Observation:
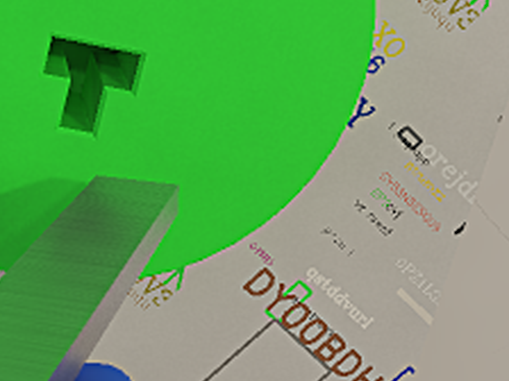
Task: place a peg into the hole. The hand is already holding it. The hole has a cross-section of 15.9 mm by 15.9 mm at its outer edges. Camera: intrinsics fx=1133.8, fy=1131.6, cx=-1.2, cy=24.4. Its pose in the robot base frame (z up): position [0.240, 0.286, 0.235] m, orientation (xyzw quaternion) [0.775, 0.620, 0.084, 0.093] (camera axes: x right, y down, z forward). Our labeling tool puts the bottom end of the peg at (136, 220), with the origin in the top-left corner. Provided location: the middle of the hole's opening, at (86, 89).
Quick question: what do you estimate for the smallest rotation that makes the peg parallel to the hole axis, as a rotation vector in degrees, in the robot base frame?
[-19, 9, 0]
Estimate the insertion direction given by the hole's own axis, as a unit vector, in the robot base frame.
[0.00, 0.00, -1.00]
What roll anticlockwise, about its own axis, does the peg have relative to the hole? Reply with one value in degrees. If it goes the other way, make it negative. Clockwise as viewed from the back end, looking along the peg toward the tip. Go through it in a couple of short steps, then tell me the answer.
Across its tip, its midline runs from (95, 214) to (177, 225)
Matched to the hole, that would run from (96, 206) to (176, 233)
So it's rolled about 12° anticlockwise
Answer: +12
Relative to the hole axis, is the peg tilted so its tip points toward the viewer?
no
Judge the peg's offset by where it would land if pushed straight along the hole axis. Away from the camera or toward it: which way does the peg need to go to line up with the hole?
toward
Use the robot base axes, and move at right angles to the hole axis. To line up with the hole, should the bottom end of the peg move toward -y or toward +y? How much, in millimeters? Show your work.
Move to the right ≈ -1.6 mm, along [-0.08, 1.00, 0.00]
Move away from the viewer ≈ -19.8 mm, along [1.00, 0.08, 0.00]
y: -1.6 × 1.0 + -19.8 × 0.08 = -3.2 mm
Answer: -y, 3.2 mm
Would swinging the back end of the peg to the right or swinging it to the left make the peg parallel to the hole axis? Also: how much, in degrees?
right, 18 degrees
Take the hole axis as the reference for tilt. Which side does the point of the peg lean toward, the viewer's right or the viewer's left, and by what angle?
The viewer's right, 18°
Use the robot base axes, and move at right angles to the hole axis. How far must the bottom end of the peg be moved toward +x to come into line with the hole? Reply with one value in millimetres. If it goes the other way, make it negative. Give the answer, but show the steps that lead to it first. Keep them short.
Move to the right ≈ -1.6 mm, along [-0.08, 1.00, 0.00]
Move away from the viewer ≈ -19.8 mm, along [1.00, 0.08, 0.00]
x: -1.6 × -0.08 + -19.8 × 1.0 = -19.7 mm
Answer: -19.7
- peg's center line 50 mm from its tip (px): (45, 345)
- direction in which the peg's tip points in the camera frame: [0.34, -0.16, 0.93]
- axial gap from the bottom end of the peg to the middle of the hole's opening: 13.9 mm
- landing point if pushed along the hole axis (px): (125, 187)
